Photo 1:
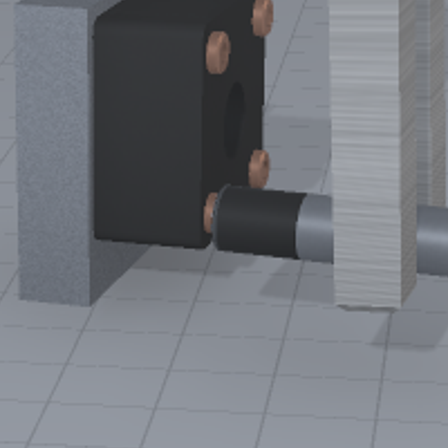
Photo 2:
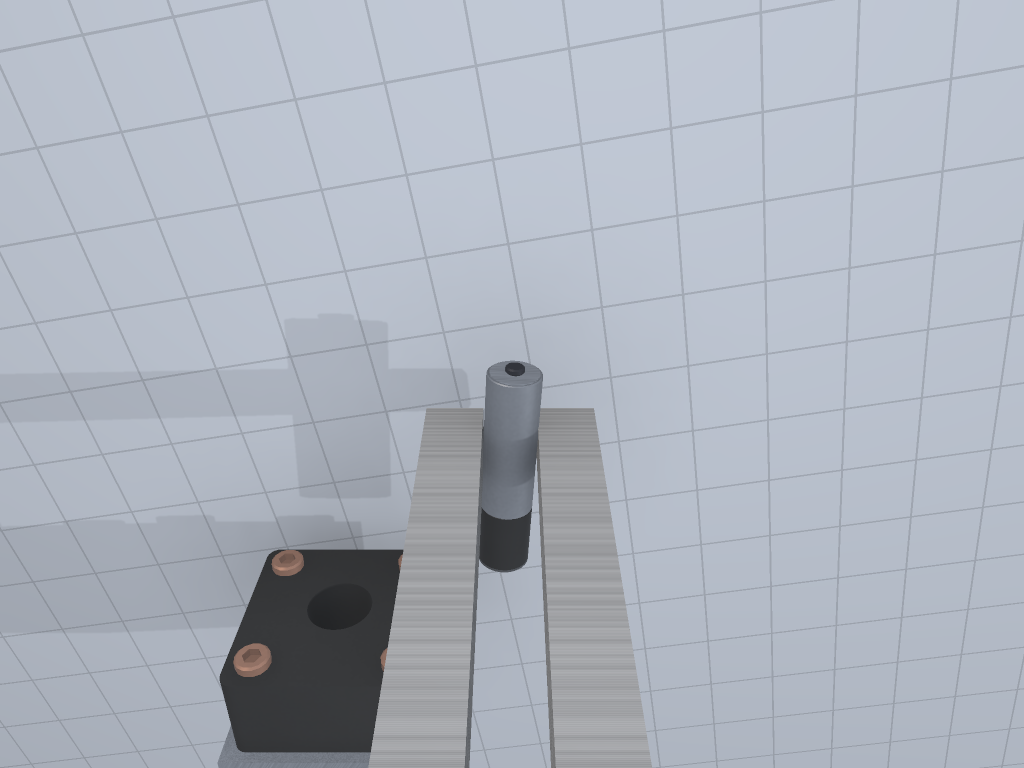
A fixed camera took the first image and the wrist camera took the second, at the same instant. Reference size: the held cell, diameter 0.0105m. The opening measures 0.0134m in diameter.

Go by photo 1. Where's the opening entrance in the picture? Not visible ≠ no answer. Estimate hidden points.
(234, 120)
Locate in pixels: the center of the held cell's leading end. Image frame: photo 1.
(220, 217)
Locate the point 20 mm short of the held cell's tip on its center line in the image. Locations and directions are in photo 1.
(342, 231)
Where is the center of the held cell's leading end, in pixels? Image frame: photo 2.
(503, 556)
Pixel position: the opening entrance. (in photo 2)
(339, 605)
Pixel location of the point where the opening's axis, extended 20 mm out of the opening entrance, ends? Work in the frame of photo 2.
(329, 530)
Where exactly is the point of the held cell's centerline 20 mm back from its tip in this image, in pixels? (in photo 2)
(508, 479)
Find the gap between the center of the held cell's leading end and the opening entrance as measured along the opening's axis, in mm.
8 mm
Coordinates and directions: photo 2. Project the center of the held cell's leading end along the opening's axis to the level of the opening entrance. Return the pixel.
(503, 583)
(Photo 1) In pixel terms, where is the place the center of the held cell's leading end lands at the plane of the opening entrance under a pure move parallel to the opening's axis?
(175, 213)
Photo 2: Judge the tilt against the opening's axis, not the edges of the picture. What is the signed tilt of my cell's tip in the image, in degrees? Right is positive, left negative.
-3°
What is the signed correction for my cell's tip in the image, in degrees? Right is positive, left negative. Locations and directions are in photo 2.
3°
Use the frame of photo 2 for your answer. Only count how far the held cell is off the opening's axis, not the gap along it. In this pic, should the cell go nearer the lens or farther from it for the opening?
Nearer
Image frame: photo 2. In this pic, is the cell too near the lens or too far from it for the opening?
Too far
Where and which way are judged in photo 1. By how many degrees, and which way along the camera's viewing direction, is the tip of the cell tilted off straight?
3° away from the camera
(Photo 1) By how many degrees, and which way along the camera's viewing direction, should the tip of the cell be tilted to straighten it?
3° toward the camera
